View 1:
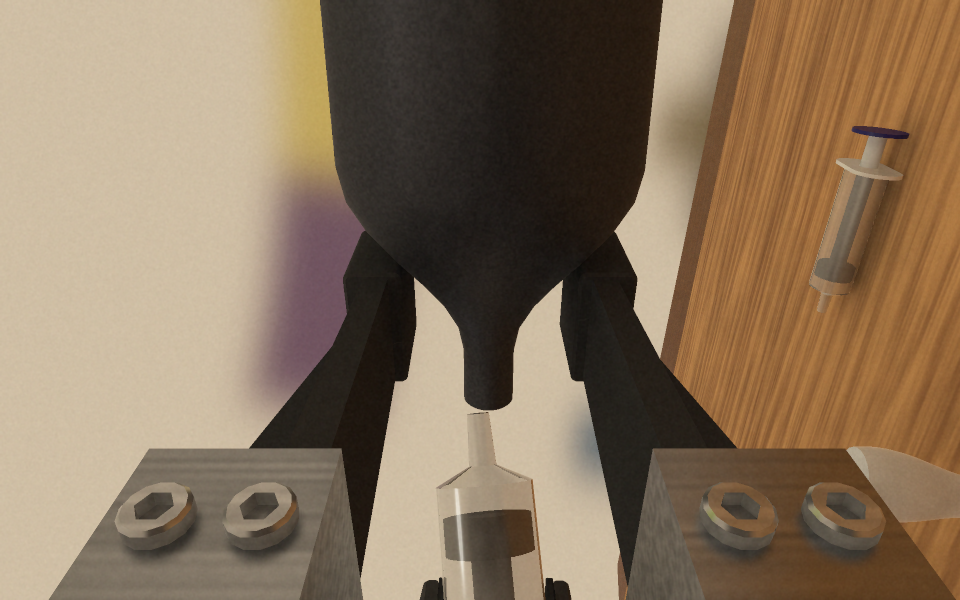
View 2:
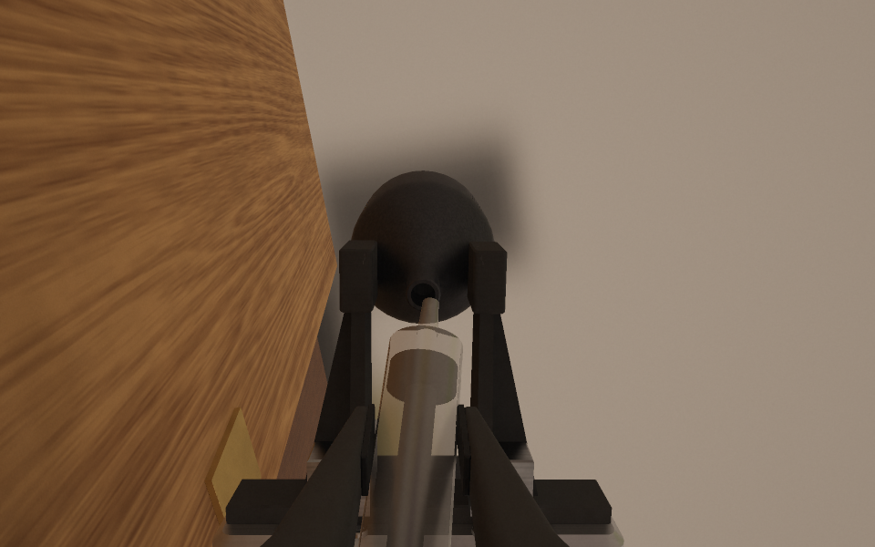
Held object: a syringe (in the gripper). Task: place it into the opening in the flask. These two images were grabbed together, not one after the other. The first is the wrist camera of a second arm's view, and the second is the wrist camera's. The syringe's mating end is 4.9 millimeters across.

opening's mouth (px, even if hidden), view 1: (488, 398)
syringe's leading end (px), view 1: (477, 413)
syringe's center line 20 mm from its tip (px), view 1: (488, 530)
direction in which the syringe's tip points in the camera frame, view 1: [-0.09, -0.97, 0.23]
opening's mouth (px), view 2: (423, 294)
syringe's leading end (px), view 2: (430, 302)
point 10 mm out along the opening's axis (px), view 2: (423, 308)
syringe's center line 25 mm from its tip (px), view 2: (420, 396)
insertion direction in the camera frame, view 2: [-0.02, -0.26, 0.96]
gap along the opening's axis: 3 mm
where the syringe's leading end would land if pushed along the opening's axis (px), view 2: (430, 299)
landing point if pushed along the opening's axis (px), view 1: (477, 401)
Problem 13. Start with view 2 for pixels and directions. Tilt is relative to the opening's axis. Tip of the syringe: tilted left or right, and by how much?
Right by 6.6°
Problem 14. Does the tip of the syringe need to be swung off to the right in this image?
No.
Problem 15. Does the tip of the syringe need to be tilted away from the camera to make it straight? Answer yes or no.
yes
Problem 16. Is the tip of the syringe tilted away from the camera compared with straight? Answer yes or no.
no
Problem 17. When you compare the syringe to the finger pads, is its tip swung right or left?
right
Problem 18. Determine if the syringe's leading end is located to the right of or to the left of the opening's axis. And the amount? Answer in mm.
2 mm right
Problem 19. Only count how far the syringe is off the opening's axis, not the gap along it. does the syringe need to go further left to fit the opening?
yes
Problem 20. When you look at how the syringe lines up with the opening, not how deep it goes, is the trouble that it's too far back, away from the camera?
Yes
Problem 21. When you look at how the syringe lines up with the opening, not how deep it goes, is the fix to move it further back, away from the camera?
No
